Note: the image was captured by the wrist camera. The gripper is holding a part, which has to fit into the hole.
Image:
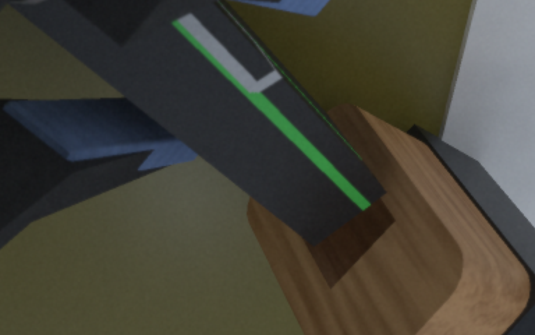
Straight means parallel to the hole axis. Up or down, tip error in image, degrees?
Down 16°
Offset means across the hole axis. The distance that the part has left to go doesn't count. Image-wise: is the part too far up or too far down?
Too far up
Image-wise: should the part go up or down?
Down
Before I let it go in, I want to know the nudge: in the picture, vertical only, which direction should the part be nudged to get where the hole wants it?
Down
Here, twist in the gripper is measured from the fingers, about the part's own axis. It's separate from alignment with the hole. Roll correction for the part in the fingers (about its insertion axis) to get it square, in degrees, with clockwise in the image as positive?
2°
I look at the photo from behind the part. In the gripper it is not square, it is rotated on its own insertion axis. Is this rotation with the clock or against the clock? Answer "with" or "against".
against
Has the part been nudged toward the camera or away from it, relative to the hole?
Away from it
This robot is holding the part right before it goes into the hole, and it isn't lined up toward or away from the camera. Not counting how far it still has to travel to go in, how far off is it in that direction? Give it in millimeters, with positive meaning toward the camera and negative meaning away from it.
-3.1 mm
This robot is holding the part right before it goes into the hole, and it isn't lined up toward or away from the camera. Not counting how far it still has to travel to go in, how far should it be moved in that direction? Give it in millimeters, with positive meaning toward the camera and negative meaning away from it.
+3.1 mm
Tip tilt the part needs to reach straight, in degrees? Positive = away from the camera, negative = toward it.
-7°
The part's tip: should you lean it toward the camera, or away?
toward
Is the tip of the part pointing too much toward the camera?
No
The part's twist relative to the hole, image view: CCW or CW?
CCW
